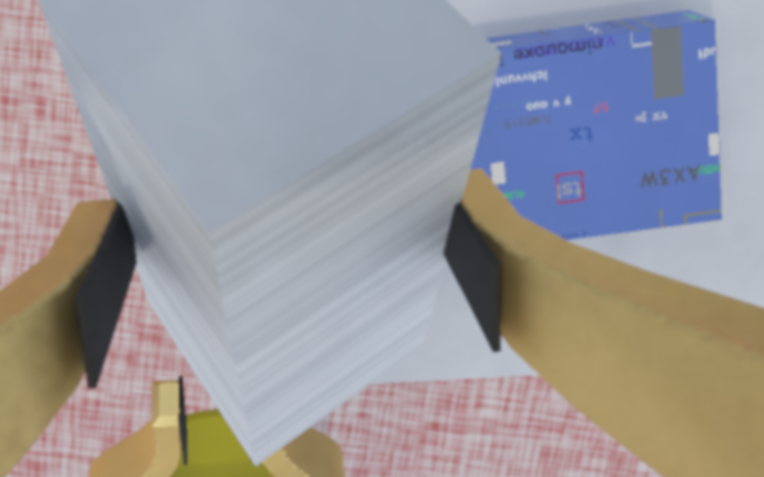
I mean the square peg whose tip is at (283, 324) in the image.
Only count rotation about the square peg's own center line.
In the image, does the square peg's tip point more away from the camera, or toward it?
away
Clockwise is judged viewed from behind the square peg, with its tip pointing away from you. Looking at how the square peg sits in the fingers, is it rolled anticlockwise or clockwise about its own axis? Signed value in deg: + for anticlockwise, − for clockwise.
30
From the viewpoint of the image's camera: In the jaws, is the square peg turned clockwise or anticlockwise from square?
anticlockwise
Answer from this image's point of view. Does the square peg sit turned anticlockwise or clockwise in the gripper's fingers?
anticlockwise
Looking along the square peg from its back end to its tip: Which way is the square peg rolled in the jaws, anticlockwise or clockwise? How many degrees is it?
anticlockwise, 30 degrees
